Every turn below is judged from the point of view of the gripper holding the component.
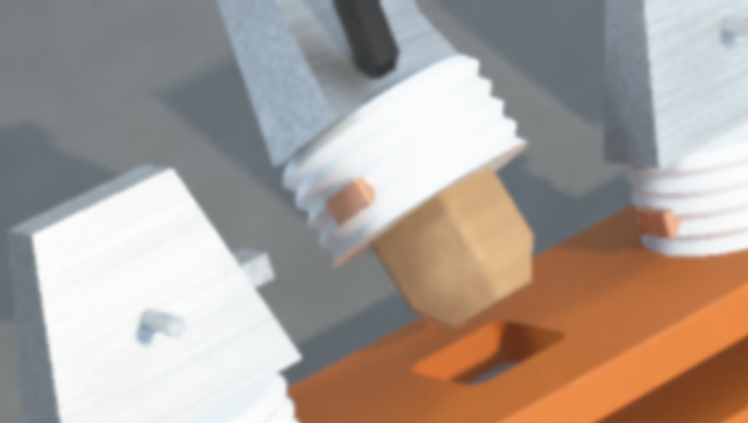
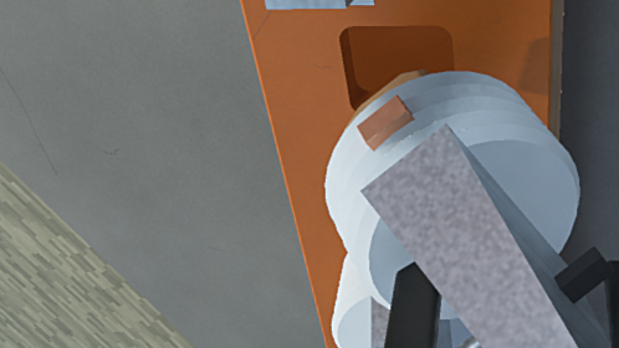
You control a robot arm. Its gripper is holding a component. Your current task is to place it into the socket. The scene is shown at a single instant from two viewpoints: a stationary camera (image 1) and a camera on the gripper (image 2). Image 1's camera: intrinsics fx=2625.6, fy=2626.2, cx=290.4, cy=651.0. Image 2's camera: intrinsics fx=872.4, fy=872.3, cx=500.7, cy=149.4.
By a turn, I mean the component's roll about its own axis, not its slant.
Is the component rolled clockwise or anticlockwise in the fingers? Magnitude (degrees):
29° anticlockwise
